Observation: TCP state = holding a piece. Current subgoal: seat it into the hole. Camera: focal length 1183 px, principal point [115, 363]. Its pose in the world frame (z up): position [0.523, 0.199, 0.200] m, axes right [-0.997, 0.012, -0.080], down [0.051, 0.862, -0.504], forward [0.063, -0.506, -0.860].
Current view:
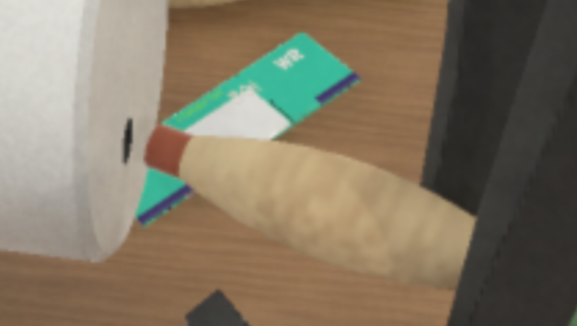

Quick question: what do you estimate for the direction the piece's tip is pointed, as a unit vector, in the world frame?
[0.88, -0.47, 0.01]
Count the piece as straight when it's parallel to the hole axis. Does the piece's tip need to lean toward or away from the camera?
It needs to lean toward the camera.
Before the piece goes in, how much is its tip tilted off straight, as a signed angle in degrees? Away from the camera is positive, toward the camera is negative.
+9°
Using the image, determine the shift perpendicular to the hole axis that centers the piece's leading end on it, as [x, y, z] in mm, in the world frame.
[0.2, 0.8, 1.3]
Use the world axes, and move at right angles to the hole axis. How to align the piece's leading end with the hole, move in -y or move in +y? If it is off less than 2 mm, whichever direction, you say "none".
none
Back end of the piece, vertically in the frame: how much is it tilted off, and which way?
12°, down
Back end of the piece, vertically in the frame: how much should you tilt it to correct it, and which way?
12°, up
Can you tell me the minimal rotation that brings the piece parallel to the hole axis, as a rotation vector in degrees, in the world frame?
[0, 1, 15]
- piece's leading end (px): [153, 145]
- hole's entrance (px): [127, 140]
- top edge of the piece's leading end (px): [160, 123]
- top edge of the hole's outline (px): [130, 117]
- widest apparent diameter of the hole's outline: 48 px
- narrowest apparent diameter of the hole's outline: 9 px
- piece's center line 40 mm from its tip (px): [426, 241]
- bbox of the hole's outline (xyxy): [122, 117, 132, 164]
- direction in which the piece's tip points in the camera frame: [-0.89, -0.37, 0.28]
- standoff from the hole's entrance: 3.5 mm
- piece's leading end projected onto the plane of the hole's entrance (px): [129, 142]
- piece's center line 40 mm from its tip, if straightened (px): [444, 178]
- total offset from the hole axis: 1.6 mm
